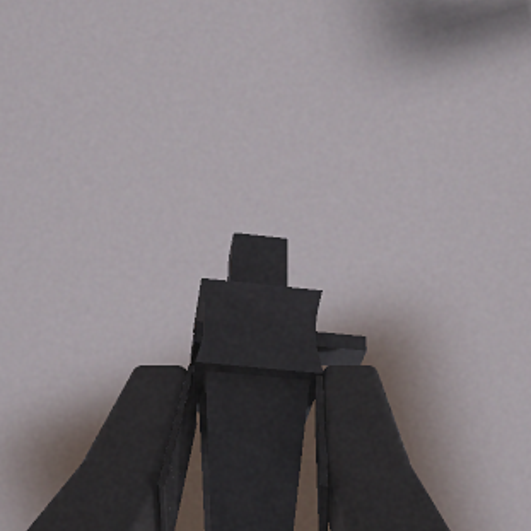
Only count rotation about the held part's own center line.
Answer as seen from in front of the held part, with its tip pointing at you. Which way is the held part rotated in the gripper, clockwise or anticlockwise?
Anticlockwise

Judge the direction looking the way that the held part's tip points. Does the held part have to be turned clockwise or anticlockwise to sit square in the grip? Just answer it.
Anticlockwise

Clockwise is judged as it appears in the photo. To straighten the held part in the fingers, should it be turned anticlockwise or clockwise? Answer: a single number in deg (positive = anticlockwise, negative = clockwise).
10
